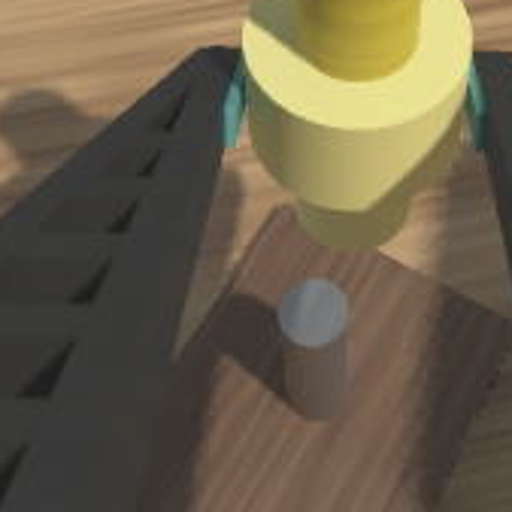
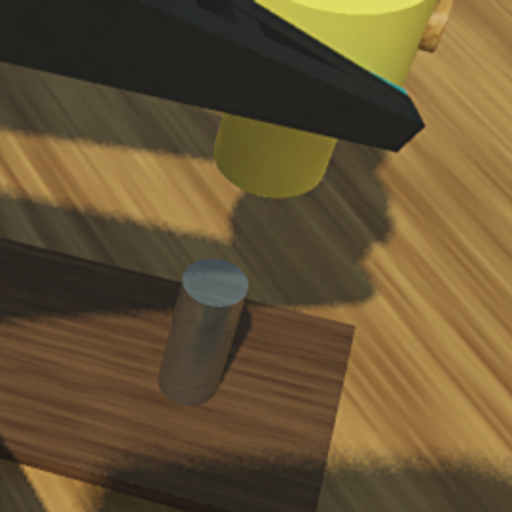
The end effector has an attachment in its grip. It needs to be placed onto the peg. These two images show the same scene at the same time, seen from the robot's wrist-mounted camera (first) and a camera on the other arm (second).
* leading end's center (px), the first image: (352, 199)
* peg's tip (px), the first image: (313, 311)
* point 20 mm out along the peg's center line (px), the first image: (308, 230)
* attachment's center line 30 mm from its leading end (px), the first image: (357, 31)
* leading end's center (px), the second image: (268, 160)
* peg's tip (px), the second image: (215, 282)
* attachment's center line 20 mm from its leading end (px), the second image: (313, 23)
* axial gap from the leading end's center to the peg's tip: 27.4 mm
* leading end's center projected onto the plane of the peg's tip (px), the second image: (224, 310)
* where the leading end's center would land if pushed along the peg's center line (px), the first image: (354, 314)
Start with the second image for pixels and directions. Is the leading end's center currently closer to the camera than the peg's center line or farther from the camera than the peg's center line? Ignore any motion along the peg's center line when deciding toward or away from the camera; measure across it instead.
closer
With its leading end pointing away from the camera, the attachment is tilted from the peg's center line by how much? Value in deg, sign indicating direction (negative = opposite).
1
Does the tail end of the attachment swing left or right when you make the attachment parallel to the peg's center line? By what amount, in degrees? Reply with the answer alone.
left, 1°
